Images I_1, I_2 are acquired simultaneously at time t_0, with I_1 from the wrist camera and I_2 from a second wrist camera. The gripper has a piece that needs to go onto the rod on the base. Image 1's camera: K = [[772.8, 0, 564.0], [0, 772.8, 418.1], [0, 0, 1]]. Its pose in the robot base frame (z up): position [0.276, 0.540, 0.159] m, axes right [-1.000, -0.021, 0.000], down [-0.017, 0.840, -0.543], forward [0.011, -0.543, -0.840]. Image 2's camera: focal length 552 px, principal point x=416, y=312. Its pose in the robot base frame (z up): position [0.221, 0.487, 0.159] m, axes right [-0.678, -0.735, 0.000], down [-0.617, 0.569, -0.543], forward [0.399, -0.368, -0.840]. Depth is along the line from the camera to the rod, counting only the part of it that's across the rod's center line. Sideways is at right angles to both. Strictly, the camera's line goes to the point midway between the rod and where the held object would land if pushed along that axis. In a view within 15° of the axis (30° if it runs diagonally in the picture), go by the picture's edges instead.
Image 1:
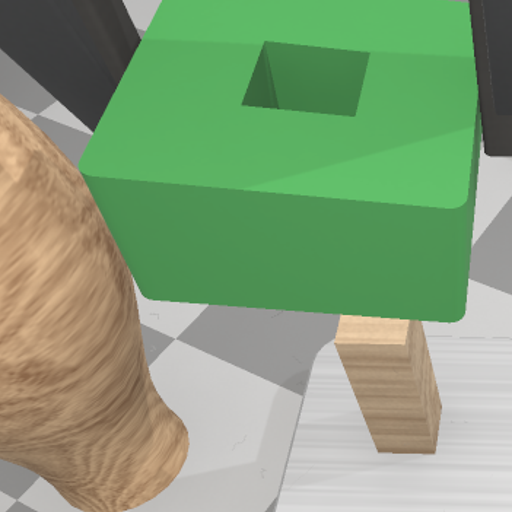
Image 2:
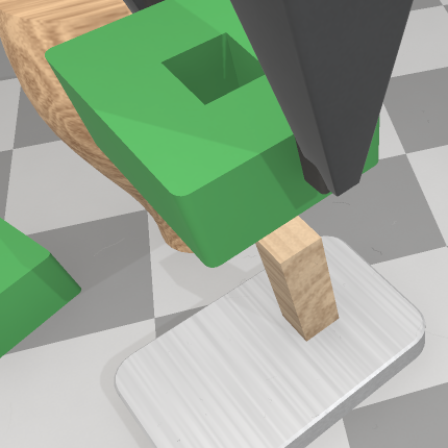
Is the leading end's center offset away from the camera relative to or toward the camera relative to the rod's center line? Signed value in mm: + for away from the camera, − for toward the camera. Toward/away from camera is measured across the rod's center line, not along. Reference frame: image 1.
-5

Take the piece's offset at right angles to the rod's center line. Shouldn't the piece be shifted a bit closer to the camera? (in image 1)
No

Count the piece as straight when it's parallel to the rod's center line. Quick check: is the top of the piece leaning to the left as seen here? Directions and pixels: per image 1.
No.

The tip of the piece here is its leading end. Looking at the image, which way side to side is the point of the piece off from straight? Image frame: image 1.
Left

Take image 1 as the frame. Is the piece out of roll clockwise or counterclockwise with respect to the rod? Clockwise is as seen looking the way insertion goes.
counterclockwise

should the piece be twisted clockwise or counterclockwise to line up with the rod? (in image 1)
clockwise

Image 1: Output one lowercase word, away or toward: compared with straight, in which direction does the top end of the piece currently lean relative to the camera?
toward

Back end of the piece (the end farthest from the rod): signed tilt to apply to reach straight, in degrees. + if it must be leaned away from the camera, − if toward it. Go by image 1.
2.5°

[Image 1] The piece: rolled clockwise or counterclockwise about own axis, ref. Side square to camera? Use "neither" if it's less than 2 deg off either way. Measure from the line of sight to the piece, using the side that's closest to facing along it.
clockwise

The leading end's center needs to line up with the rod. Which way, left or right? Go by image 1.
right

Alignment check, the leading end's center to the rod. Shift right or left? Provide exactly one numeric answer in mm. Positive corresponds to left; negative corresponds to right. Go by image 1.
-1
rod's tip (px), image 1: x=375, y=316
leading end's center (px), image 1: x=330, y=203
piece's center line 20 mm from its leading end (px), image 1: x=308, y=79
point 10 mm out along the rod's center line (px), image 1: x=363, y=278
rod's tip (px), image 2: x=286, y=236
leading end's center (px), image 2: x=239, y=151
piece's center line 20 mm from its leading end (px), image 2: x=216, y=68
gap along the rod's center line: 31 mm
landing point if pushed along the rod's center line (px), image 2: x=272, y=247
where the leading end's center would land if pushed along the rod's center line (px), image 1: x=374, y=337

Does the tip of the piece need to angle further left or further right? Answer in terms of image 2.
Further right

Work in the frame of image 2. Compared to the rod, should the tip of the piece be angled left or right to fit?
Right.

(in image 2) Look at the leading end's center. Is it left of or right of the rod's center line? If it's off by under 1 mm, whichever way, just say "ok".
left
